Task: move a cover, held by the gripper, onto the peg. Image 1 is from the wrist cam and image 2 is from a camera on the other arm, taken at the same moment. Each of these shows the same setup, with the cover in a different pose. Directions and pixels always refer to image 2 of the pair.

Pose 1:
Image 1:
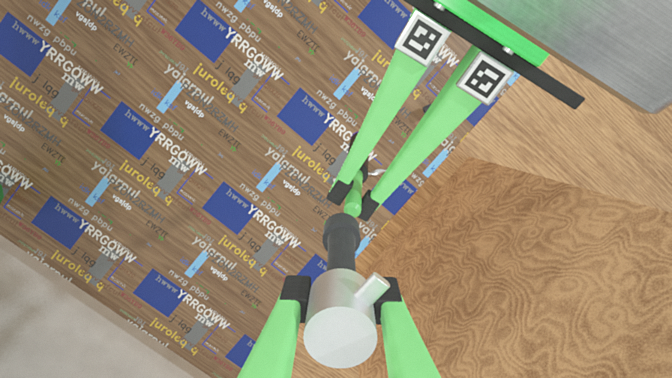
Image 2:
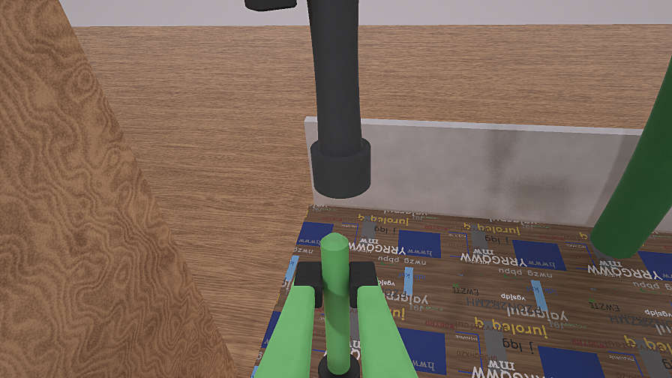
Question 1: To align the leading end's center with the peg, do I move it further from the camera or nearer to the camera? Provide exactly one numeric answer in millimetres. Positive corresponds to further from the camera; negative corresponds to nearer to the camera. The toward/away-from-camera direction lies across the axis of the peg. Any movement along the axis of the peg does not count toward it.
-3.7
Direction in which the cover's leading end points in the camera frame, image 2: [0.05, 0.84, 0.54]

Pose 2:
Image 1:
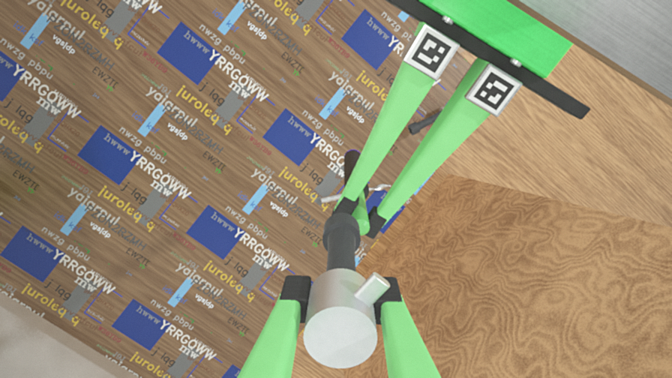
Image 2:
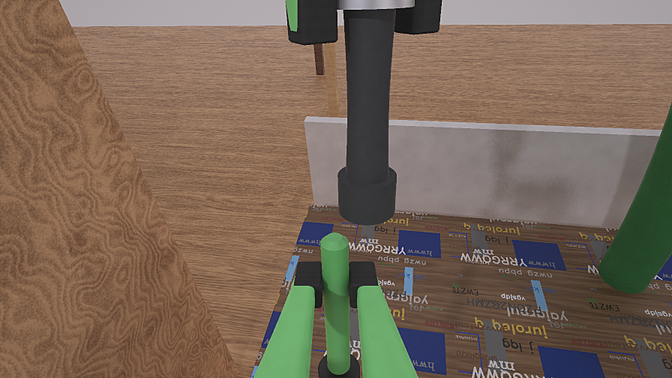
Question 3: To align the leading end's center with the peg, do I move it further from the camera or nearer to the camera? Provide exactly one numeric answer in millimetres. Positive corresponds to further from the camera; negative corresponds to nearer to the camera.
-2.0
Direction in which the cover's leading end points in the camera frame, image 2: [0.03, 0.88, 0.47]

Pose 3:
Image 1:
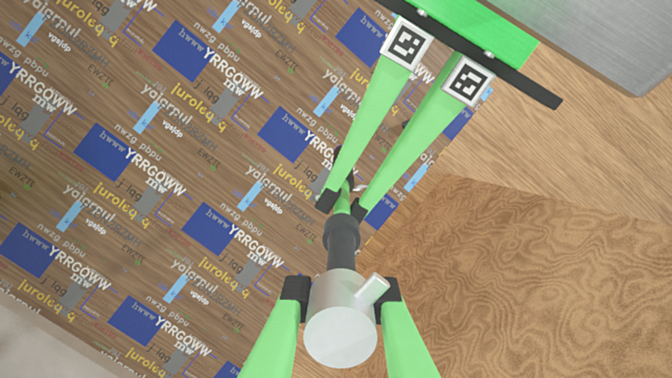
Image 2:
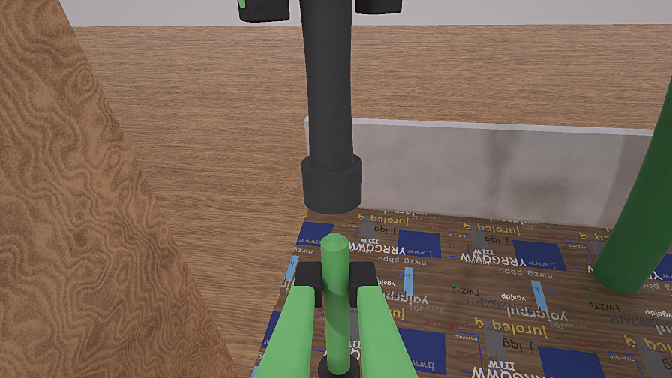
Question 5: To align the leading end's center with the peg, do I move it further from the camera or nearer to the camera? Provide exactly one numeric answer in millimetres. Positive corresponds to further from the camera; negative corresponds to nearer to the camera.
0.0
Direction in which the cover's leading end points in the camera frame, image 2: [0.03, 0.88, 0.47]

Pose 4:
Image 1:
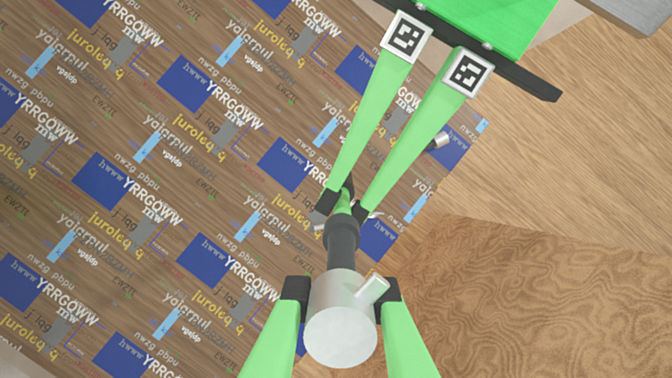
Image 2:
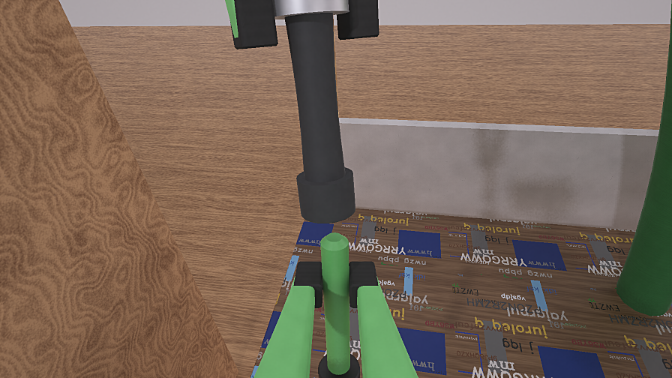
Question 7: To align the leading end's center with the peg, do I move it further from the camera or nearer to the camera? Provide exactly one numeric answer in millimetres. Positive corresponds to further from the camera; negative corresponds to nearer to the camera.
-3.9
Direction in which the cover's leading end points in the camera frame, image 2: [0.08, 0.93, 0.37]
